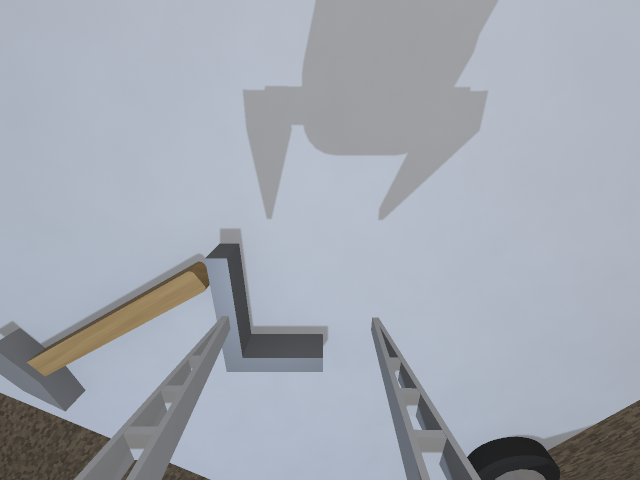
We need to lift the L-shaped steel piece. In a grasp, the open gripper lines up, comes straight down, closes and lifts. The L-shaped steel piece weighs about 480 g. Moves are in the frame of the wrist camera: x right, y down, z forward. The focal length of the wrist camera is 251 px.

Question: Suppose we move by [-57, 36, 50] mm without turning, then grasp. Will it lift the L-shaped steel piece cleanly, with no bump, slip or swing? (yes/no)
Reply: no

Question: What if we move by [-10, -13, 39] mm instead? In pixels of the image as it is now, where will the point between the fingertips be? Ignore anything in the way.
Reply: [289, 282]

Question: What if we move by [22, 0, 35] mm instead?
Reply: [339, 304]

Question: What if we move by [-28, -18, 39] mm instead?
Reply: [262, 275]

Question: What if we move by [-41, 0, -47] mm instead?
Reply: [154, 374]

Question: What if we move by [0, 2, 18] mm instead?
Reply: [302, 315]

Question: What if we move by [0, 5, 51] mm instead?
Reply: [306, 305]

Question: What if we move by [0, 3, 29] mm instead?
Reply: [304, 312]

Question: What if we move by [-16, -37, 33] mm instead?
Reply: [279, 246]
